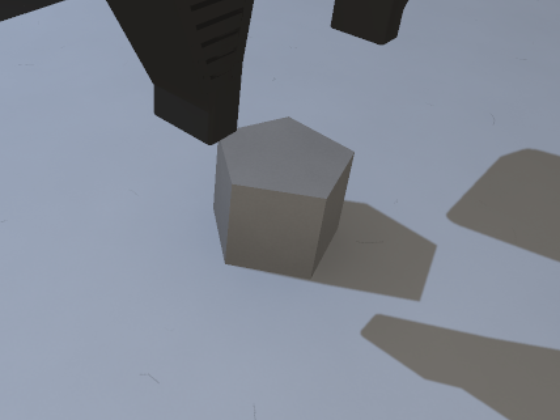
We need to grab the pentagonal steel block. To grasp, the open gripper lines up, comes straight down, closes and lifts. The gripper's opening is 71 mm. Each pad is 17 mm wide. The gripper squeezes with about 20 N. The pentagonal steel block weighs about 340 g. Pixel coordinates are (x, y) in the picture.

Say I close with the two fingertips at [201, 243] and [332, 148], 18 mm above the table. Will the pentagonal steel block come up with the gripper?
Yes.
